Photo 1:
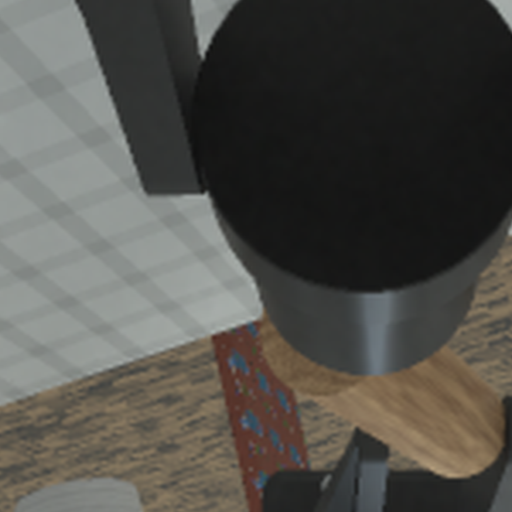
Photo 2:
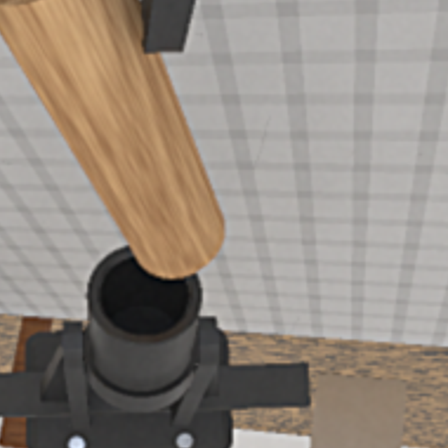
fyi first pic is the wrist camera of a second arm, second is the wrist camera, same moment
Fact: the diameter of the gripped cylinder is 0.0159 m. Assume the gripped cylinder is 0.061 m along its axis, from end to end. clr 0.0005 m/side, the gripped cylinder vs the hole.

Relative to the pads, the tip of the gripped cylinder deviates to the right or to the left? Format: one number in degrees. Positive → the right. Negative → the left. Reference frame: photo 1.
-20.4
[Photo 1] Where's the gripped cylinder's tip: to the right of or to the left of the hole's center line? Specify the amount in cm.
left, 0.49 cm
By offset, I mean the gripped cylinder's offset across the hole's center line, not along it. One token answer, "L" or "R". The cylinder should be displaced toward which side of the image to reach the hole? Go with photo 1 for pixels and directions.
R
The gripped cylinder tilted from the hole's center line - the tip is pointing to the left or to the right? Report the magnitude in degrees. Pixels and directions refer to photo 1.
left, 18.3°
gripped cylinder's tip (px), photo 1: [324, 325]
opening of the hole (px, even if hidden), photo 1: [367, 263]
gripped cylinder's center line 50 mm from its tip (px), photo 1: [440, 414]
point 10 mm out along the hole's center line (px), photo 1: [367, 294]
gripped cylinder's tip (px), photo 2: [178, 234]
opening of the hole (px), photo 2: [144, 292]
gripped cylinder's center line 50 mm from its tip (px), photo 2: [71, 18]
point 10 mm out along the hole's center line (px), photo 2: [146, 265]
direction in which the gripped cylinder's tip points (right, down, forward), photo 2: [0.32, 0.32, 0.89]
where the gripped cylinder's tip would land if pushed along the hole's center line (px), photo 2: [171, 292]
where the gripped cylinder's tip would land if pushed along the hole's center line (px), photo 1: [316, 266]
